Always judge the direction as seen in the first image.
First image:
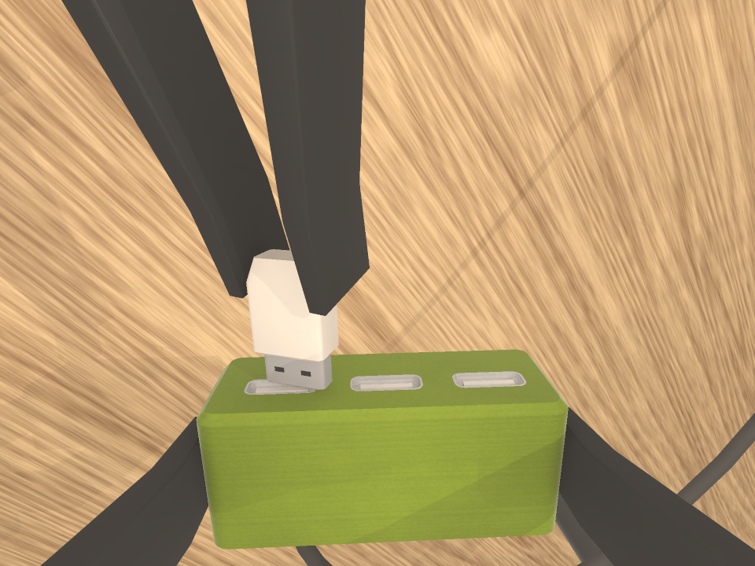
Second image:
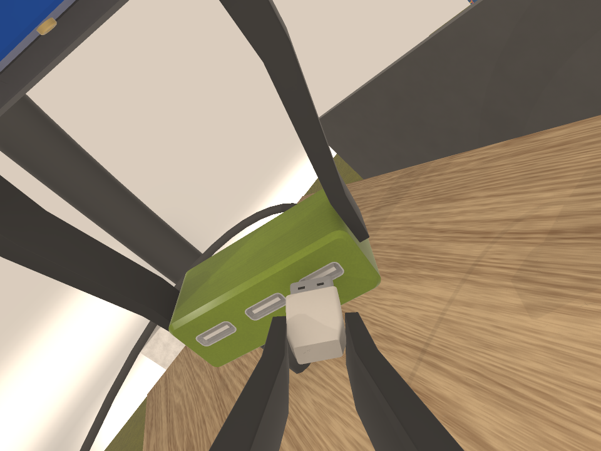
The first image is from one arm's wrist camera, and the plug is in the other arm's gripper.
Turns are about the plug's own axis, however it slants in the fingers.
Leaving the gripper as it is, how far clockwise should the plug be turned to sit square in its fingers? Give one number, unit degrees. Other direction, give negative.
10
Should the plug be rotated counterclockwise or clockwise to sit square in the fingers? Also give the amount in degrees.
10° clockwise
